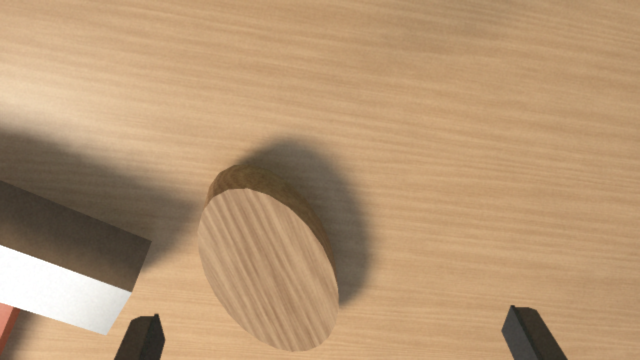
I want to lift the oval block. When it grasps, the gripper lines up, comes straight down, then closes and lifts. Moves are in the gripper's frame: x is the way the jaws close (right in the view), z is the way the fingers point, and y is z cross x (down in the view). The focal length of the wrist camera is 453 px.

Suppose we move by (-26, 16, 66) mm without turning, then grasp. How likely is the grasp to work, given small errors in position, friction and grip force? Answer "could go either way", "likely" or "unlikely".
likely

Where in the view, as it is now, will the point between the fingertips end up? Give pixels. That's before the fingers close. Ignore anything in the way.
(257, 216)

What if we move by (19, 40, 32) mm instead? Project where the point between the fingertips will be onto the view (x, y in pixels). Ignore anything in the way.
(376, 320)

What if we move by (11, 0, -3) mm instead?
(378, 331)
